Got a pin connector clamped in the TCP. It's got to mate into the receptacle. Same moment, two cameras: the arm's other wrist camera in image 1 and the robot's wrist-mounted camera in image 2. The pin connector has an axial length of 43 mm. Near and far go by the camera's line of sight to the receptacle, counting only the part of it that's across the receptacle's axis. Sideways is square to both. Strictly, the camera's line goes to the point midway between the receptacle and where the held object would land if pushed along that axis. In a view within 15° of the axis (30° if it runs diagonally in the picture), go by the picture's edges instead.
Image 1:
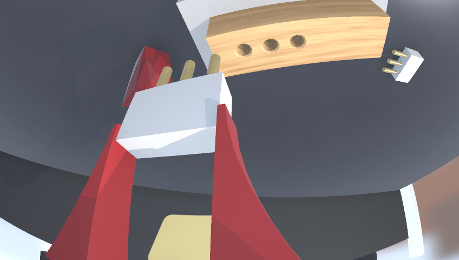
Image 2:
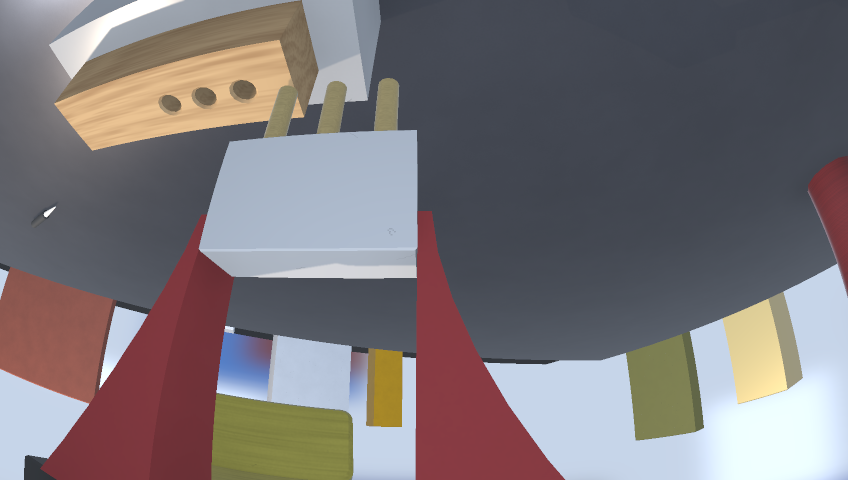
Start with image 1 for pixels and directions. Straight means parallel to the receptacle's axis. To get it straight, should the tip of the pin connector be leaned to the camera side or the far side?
Lean it 3° to the camera side.

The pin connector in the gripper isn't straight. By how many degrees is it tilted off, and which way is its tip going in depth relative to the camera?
3°, tip away from the camera

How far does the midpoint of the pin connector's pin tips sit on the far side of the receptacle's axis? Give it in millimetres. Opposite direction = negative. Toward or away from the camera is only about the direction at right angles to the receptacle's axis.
10

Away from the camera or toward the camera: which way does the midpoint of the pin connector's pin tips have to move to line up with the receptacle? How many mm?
Toward, 10 mm

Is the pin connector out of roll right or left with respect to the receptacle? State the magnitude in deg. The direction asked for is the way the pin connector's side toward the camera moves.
Right, 1°

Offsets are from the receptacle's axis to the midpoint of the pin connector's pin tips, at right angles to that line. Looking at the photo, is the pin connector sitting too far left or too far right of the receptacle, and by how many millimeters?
Too far left, 35 mm

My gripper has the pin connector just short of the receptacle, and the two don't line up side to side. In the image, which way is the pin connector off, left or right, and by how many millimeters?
Left, 35 mm

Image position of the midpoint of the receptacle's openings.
(270, 46)

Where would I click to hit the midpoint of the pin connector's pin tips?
(190, 64)

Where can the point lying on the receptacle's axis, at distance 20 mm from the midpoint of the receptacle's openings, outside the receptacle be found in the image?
(277, 76)

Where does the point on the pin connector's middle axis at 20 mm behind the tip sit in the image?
(181, 94)

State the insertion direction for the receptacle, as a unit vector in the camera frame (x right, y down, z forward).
[0.01, -0.84, 0.54]

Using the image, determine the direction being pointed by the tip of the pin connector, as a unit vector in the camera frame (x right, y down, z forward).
[0.04, -0.81, 0.59]

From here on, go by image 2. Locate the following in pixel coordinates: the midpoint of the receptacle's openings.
(204, 98)

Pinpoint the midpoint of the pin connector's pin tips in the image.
(337, 88)

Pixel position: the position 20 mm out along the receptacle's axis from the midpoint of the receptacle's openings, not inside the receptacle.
(175, 156)

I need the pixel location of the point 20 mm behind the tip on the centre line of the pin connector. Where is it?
(324, 155)

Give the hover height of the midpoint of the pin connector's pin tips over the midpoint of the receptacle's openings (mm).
2 mm

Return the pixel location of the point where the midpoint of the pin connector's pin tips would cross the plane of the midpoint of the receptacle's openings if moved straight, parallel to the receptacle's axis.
(338, 83)

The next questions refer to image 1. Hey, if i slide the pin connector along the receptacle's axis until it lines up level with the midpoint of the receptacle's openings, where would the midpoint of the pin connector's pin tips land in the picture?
(191, 61)
